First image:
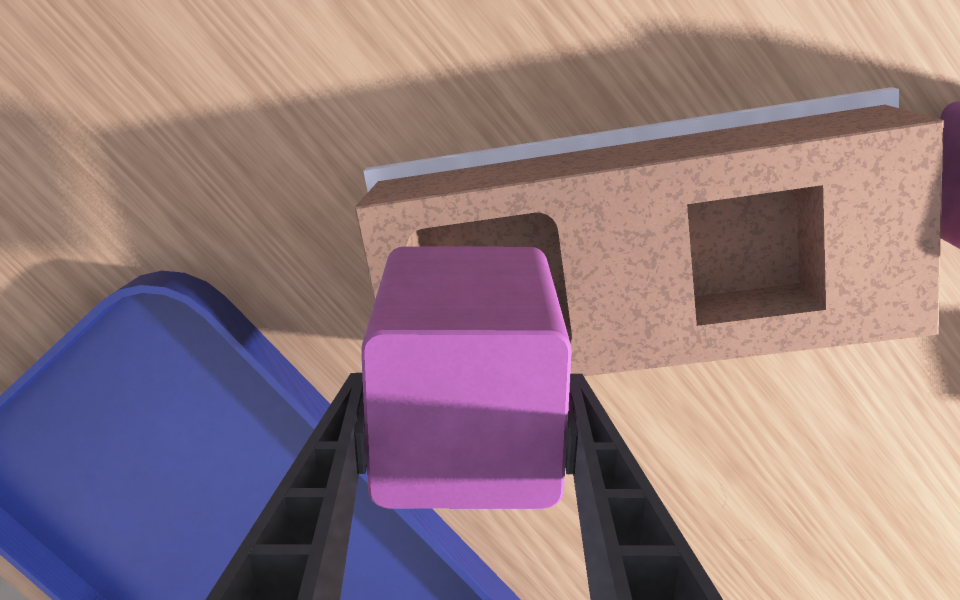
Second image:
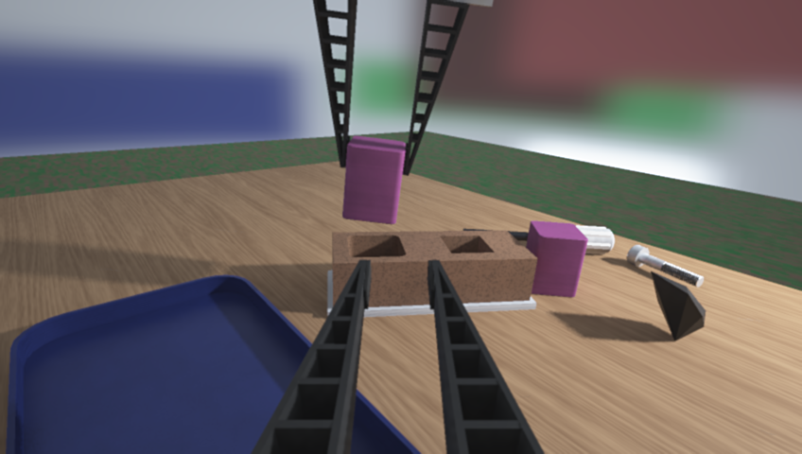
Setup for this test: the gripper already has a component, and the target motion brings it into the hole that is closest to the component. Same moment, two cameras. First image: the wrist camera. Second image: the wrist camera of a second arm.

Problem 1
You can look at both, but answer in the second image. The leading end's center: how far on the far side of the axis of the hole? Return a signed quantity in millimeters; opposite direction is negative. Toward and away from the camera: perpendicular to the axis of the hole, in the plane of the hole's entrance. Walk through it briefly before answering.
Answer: The second image: leading end at (370, 212), hole at (375, 245)
The first image: leading end at (466, 320), hole at (490, 293)
Let g be the gap along the axis, d the offset away from the second image's camera, and s the offset to the right in the second image
s ≈ -4.2 mm
In the second image it looks 23.1 mm out along the axis: 0.92 g + 0.4 d = 23.1
In the first image it looks 7.0 mm out along the axis: 0.32 g - 0.93 d - 0.17 s = 7.0
Solving: g = 24.4 mm, d = 1.6 mm
Answer: +1.6

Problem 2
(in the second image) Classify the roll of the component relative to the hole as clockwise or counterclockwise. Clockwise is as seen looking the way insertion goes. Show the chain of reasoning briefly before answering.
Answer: Across its leading end, its midline runs from (345, 209) to (395, 215)
Matched to the hole, that would run from (345, 211) to (395, 214)
So it's rolled about 10° clockwise
Answer: Clockwise

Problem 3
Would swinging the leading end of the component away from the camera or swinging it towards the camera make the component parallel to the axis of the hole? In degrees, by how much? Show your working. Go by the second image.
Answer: If it were straight, the component would be seen about 71° from end-on
It's seen about 69° from end-on
Its rear end leans 71 - 69 = 2° towards the camera, so its leading end points away from the camera
Answer: Towards, 2 degrees

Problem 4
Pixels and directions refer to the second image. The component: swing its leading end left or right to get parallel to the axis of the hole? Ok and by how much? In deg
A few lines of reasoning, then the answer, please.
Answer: Leading end at (370, 212)
30 mm back along its center line: (374, 171)
If it were straight, that would be at (371, 171)
The difference has a component of 3.1 px right
At about 1.47 px/mm, that's 3.1 / 1.47 = 2.1 mm
Its rear end leans asin(2.1 / 30) = 4° that way, so its leading end points left
Answer: Right, 4 degrees
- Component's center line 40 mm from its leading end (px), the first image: (466, 400)
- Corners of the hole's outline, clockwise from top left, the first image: (402, 231), (555, 209), (574, 353), (429, 370)
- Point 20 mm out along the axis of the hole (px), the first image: (486, 320)
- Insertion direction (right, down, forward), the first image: [0.07, -0.34, 0.94]
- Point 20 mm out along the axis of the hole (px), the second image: (376, 219)
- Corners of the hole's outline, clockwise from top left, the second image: (347, 235), (398, 235), (407, 256), (349, 257)
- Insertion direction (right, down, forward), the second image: [-0.05, 0.94, 0.35]
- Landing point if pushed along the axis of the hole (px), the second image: (369, 244)
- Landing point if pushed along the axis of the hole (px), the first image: (473, 287)
